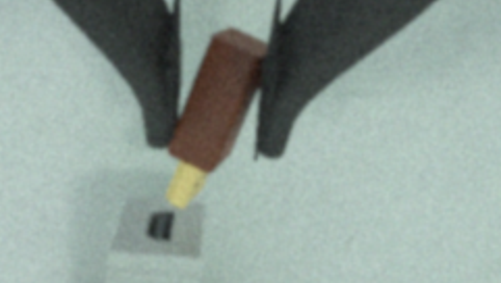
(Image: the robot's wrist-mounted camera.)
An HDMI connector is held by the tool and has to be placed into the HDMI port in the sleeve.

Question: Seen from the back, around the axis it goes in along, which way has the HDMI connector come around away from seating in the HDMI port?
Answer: Clockwise
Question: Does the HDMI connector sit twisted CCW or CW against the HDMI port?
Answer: It sits twisted 13.7° CW.
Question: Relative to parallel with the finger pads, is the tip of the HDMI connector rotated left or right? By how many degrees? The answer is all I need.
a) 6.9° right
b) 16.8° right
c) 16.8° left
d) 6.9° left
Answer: c
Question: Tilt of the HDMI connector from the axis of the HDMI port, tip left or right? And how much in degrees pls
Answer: left, 16.8°
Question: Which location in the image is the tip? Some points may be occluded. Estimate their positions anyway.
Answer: [182, 194]
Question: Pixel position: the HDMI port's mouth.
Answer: [160, 224]
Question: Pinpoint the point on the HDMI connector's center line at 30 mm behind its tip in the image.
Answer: [240, 53]
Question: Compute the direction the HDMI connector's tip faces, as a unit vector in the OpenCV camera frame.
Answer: [-0.36, 0.83, 0.41]
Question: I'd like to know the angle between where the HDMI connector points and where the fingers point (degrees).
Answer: 52.2°
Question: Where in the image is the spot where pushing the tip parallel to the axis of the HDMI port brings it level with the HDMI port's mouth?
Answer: [180, 229]
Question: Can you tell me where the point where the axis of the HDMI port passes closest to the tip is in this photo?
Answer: [162, 189]
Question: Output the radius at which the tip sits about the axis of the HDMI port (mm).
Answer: 4.4 mm
